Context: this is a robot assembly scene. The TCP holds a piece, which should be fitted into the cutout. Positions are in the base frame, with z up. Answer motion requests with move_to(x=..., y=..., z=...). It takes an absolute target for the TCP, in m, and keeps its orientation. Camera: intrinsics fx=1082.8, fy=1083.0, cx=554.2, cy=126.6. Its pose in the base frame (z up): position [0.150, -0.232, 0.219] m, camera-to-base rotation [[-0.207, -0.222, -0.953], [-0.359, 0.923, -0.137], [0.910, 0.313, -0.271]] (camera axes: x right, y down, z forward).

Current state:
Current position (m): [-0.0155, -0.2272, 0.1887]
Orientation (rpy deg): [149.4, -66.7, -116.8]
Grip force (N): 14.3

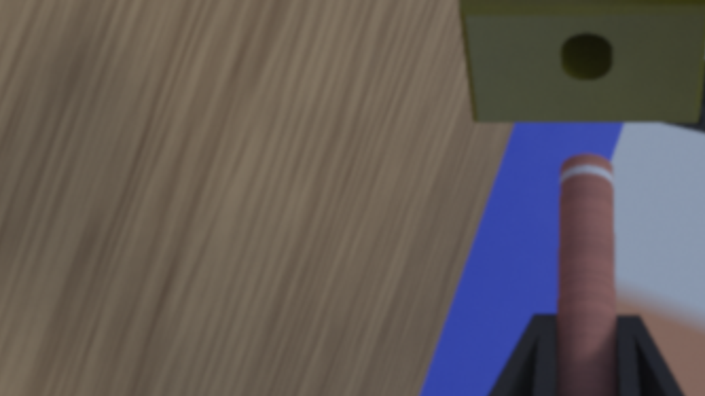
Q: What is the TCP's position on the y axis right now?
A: -0.2272
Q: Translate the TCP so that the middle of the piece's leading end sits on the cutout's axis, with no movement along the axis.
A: move_to(x=-0.0155, y=-0.2272, z=0.1887)
